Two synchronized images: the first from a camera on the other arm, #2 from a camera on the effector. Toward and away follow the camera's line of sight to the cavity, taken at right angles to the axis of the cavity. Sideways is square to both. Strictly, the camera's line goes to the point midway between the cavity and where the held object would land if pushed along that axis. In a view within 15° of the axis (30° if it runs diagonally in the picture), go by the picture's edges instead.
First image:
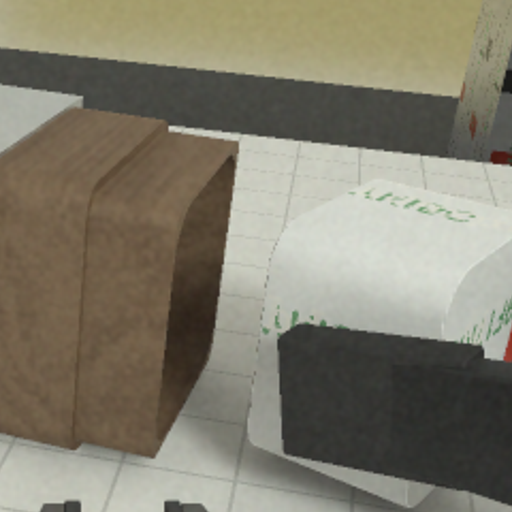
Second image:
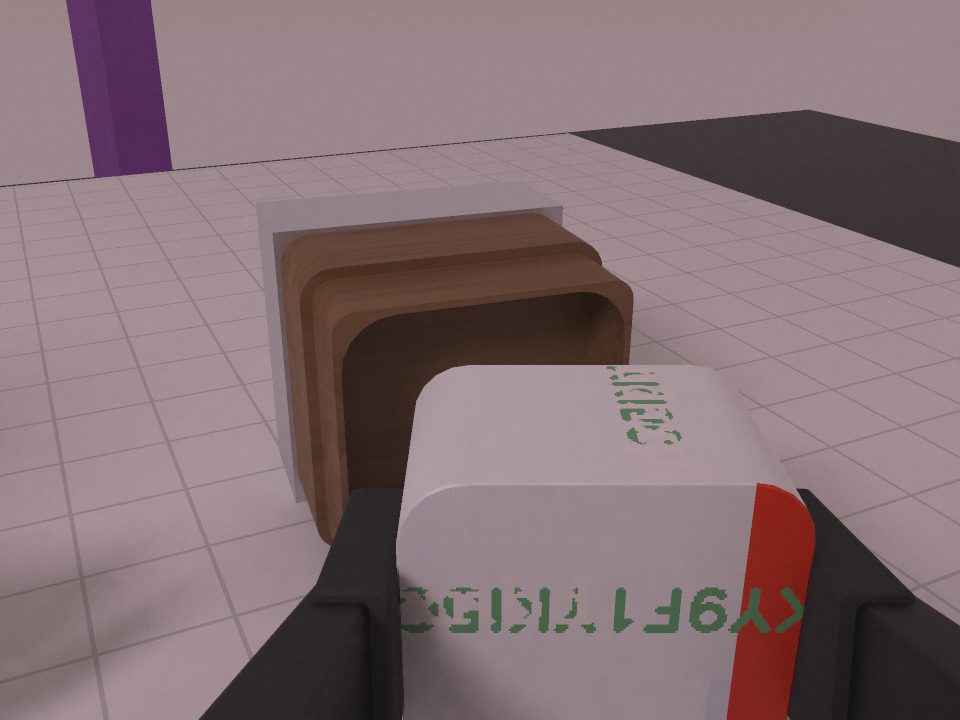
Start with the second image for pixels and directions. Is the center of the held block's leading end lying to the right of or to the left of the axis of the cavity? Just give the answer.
right

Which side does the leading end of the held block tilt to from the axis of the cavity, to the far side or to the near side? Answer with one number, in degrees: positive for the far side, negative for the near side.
12

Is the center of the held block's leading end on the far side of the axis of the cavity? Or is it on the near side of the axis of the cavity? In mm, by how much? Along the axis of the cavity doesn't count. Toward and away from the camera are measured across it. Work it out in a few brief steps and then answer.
The second image: leading end at [574, 508], cavity at [489, 438]
The first image: leading end at [317, 311], cavity at [197, 295]
Let g be the gap along the axis, d the offset away from the second image's camera, and s the offset to the right in the second image
s ≈ 3.8 mm
In the second image it looks 16.1 mm out along the axis: 0.57 g + 0.82 d - 0.02 s = 16.1
In the first image it looks 24.2 mm out along the axis: 0.98 g + 0.15 d + 0.09 s = 24.2
Solving: g = 23.9 mm, d = 3.1 mm
Answer: far side, 3.1 mm

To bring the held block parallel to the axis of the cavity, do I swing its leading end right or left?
left
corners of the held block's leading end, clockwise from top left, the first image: [272, 227], [389, 170], [352, 375], [242, 457]
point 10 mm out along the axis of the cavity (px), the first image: [245, 304]
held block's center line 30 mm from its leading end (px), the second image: [596, 639]
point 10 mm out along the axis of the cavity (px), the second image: [510, 466]
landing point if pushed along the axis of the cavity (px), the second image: [516, 437]
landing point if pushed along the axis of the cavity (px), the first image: [202, 289]
